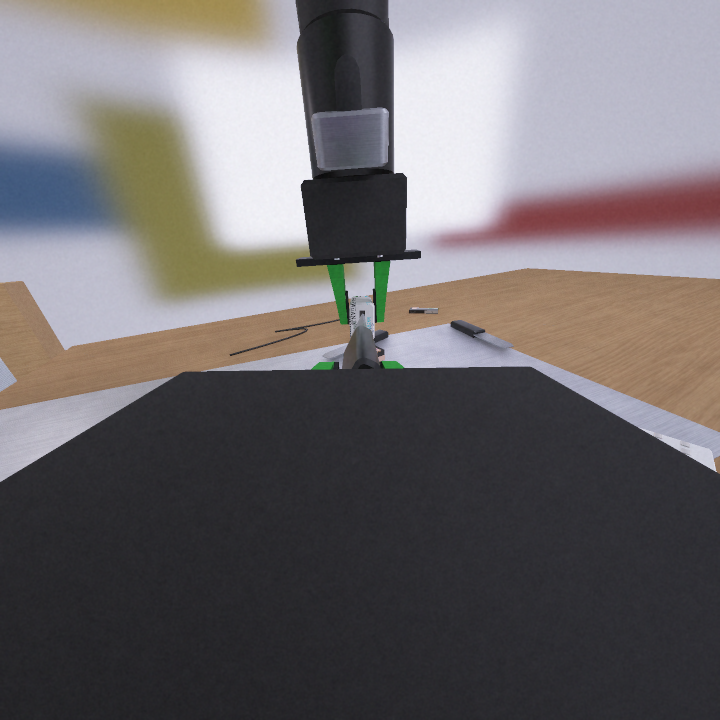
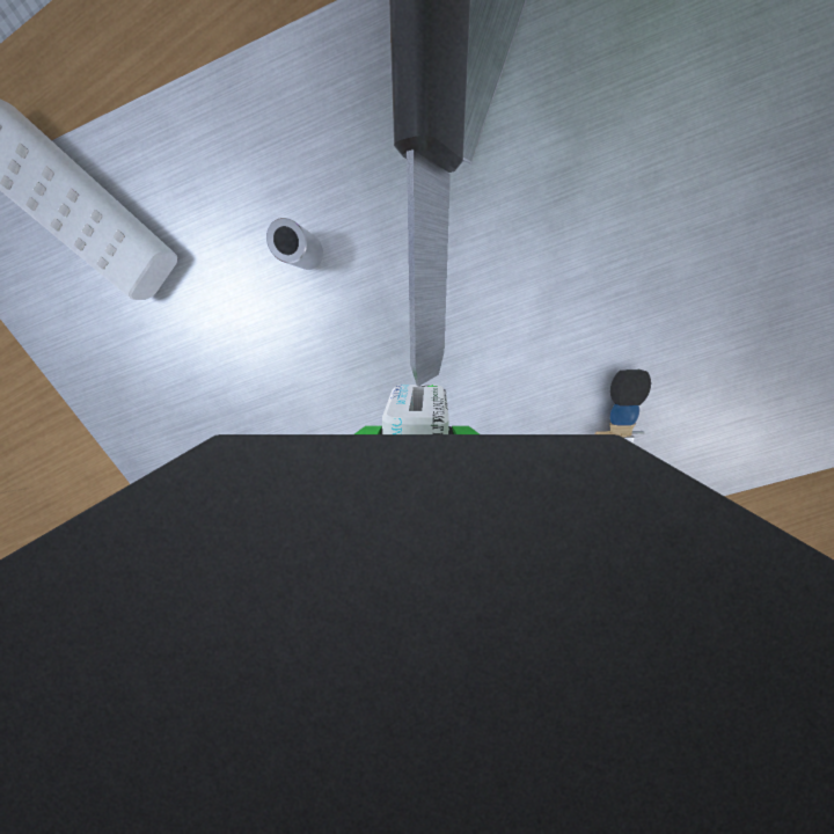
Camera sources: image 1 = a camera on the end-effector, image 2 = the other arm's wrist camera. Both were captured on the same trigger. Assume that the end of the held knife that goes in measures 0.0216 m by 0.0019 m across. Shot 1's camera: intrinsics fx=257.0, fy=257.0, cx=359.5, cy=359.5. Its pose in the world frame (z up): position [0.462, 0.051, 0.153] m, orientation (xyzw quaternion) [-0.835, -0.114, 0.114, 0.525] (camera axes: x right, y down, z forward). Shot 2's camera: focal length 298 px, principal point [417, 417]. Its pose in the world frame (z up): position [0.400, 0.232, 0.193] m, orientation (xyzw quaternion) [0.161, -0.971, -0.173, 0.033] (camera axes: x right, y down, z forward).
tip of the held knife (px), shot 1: [357, 323]
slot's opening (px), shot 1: [362, 324]
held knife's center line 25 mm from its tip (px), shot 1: [357, 330]
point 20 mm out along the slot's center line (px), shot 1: [362, 329]
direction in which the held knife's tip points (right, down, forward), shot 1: [-0.01, -0.34, 0.94]
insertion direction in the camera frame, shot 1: [-0.01, -0.34, 0.94]
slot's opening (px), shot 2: [417, 397]
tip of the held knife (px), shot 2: [428, 380]
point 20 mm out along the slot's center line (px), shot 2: [416, 344]
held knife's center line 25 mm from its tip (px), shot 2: [429, 305]
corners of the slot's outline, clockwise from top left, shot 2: [413, 386], [424, 387], [422, 411], [408, 411]
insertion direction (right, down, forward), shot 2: [0.01, 0.90, 0.43]
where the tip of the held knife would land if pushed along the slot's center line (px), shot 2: [428, 400]
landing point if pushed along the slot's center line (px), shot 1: [357, 321]
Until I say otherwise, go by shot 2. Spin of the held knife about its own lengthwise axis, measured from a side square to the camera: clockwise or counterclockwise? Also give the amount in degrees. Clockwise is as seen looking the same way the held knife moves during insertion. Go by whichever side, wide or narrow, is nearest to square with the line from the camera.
28° clockwise
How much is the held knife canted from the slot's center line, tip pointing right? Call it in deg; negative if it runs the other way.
0
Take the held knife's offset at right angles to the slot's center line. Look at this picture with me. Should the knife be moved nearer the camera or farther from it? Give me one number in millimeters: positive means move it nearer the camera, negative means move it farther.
-2.3 mm
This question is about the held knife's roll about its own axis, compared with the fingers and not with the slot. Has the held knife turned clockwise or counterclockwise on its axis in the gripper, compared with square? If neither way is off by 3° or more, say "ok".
clockwise
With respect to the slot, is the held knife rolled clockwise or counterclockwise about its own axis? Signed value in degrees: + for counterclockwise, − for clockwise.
-27
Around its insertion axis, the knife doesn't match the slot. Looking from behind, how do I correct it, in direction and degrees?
Counter-clockwise by 27°
